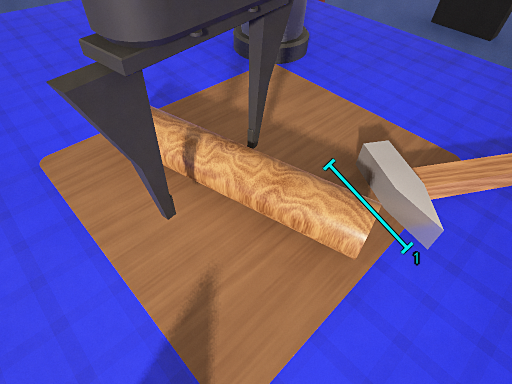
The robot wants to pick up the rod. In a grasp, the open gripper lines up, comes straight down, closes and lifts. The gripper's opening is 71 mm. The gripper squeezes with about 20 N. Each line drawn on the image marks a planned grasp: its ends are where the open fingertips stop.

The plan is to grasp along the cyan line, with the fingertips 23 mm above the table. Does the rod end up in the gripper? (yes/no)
no
